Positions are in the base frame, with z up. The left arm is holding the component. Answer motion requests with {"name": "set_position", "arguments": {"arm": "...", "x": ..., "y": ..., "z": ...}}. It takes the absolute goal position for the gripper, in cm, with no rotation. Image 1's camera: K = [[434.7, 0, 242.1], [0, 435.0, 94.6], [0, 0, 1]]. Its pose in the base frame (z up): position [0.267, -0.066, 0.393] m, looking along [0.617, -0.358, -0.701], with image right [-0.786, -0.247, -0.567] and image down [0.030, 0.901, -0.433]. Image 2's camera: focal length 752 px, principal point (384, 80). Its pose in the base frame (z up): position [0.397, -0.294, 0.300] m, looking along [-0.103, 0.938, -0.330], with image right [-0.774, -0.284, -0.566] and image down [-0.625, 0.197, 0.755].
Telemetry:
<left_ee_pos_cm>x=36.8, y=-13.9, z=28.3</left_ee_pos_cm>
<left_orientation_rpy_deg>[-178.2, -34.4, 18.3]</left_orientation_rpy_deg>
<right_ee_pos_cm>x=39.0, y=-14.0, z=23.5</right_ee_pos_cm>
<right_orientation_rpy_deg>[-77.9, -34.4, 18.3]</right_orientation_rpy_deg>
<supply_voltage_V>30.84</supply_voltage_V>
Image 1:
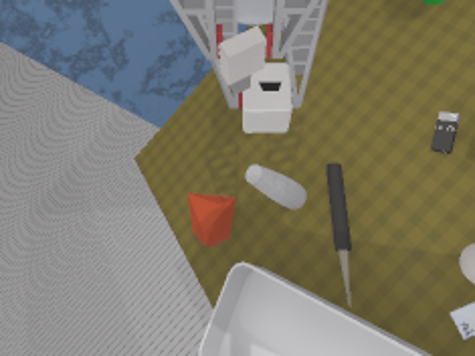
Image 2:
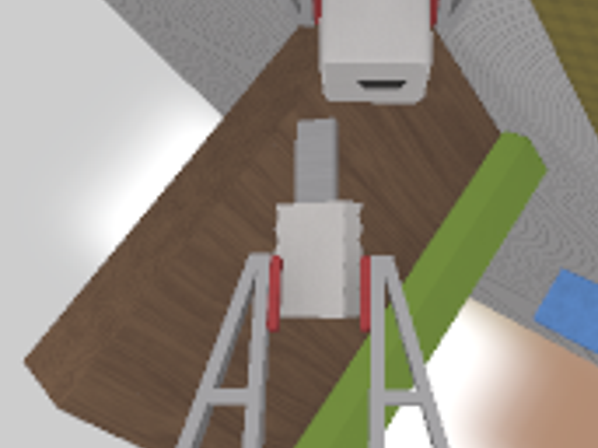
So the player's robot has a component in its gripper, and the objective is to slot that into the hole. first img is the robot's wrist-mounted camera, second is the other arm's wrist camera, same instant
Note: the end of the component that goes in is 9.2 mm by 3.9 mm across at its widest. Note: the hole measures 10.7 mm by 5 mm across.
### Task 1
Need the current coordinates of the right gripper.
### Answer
x=39.0, y=-14.0, z=23.5
